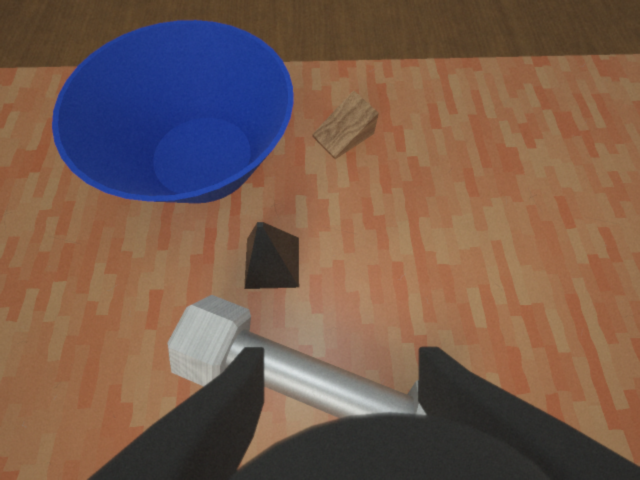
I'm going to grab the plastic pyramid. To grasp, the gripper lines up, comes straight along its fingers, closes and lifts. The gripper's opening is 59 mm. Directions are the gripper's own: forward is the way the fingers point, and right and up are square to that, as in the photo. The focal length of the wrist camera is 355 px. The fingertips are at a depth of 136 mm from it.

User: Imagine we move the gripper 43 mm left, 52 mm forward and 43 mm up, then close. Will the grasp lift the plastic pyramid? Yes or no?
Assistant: No

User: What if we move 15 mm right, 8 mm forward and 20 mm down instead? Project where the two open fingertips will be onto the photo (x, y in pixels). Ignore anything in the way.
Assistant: (304, 417) and (448, 416)

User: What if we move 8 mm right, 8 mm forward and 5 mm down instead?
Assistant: (287, 380) and (432, 379)

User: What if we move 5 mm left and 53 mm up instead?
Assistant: (250, 237) and (406, 238)
